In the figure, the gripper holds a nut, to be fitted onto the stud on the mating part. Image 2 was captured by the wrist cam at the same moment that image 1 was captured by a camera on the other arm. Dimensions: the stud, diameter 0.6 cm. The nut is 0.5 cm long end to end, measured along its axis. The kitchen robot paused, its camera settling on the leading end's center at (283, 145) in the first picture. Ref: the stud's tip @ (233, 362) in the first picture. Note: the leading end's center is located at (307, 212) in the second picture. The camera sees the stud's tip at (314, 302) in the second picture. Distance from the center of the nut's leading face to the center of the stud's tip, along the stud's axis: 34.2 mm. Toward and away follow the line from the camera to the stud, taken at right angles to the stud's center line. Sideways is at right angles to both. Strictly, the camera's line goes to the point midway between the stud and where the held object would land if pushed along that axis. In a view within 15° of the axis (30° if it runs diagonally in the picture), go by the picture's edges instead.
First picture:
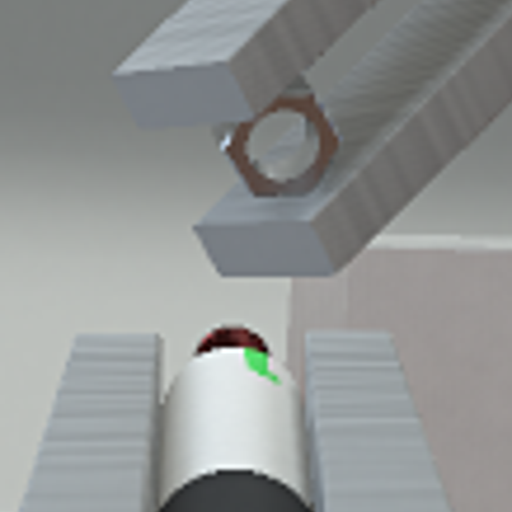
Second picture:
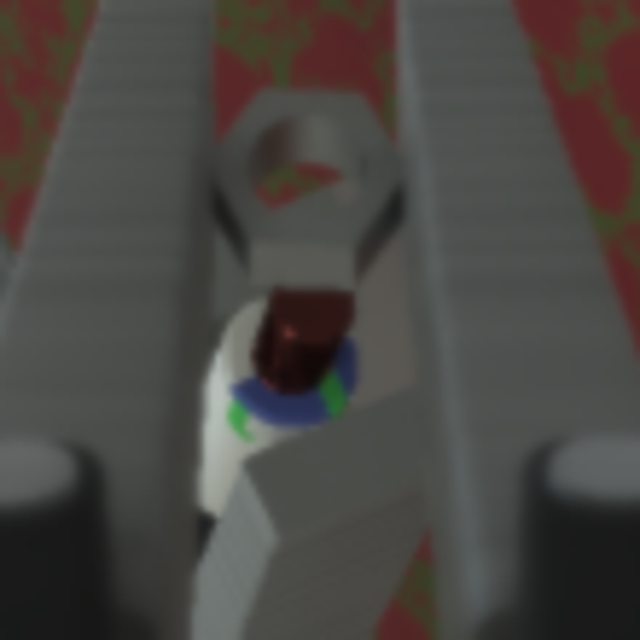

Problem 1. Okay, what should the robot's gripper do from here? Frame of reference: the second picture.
Tilt the nut's tail end 11 deg right and 3 deg to the near side, pivoting on its leading end. Move the nut 2.4 mm right and 9.5 mm to the far side. Then slide it straight on.
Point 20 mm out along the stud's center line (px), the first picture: (232, 285)
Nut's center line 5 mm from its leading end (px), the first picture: (271, 128)
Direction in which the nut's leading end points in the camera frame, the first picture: [0.15, 0.33, -0.93]
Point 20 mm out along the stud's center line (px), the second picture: (363, 186)
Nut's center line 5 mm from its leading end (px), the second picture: (306, 167)
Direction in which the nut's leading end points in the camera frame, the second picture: [0.05, 0.60, 0.80]
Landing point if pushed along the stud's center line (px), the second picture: (230, 411)
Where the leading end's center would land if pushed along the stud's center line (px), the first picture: (294, 251)
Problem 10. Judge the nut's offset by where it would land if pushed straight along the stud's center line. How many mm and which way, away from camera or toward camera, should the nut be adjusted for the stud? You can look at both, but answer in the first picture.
8.4 mm away from the camera.
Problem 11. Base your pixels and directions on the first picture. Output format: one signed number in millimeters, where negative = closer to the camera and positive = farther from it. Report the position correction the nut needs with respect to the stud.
8.4
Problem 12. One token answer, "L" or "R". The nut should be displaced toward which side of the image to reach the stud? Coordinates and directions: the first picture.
L
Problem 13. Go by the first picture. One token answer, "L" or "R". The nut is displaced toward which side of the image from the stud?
R
